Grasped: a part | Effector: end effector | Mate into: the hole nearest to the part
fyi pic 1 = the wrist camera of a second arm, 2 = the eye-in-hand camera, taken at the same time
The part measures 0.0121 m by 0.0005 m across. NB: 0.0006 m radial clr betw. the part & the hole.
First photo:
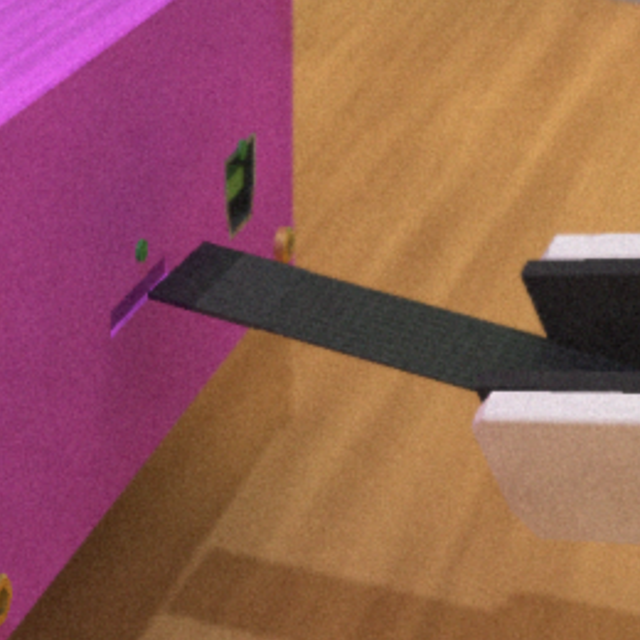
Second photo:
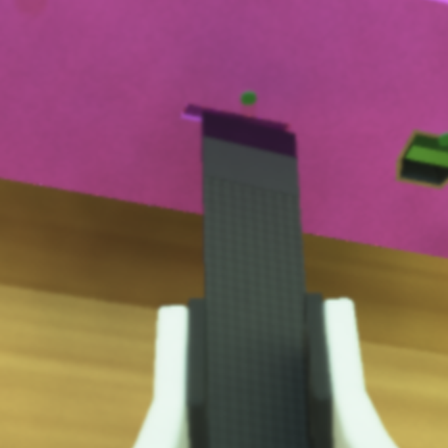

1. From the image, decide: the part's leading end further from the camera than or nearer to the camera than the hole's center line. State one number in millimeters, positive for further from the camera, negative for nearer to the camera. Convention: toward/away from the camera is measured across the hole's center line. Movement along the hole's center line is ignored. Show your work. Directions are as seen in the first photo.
The first photo: tip at (176, 268), hole at (140, 293)
The second photo: tip at (248, 123), hole at (236, 121)
Let g be the gap along the axis, d the offset away from the first photo's camera, and s the offset downward in the first photo
s ≈ -2.5 mm
In the first photo it looks 2.8 mm out along the axis: 0.94 g + 0.34 d = 2.8
In the second photo it looks 1.4 mm across the axis (right is positive): 0.59 d - 0.81 s = 1.4
Solving: g = 3.4 mm, d = -1.1 mm
=> -1.1
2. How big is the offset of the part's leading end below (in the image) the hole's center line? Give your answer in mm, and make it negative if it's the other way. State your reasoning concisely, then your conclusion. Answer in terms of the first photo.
Tip at (176, 268), hole at (140, 293)
Gap along the axis ≈ 3.3 mm
Pushed straight in, it lands at (140, 264)
Its miss has a component of 28.5 px toward the top of the picture
Scale that way ≈ 11.64 px/mm
Offset = 28.5 / 11.64 = 2.4 mm
=> -2.4
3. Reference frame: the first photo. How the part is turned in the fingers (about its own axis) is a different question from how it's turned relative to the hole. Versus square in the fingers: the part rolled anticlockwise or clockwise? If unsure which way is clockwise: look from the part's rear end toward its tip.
Clockwise
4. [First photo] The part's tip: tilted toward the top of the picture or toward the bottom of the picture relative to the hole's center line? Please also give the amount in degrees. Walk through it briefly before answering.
Tip at (176, 268)
30 mm back along its center line: (513, 364)
If it were straight, that would be at (522, 310)
The difference has a component of 54.6 px toward the bottom of the picture
At about 12.4 px/mm, that's 54.6 / 12.4 = 4.4 mm
Its rear end leans asin(4.4 / 30) = 8° that way, so its tip points toward the top of the picture
=> Up, 8 deg
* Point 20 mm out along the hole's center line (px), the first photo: (363, 321)
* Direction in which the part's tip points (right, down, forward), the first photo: [-0.92, -0.22, 0.31]
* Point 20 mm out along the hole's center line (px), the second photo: (259, 237)
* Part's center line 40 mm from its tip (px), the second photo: (260, 409)
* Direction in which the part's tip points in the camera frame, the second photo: [-0.04, -0.74, 0.67]
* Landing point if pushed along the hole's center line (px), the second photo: (245, 105)
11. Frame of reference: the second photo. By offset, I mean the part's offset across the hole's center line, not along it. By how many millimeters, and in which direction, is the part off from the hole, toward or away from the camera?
2.3 mm toward the camera
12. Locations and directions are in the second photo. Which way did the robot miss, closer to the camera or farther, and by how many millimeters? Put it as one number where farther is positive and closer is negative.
-2.3 mm
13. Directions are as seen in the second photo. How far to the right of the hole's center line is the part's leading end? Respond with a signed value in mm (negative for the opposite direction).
1.4
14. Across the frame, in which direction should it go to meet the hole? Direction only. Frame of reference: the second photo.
left
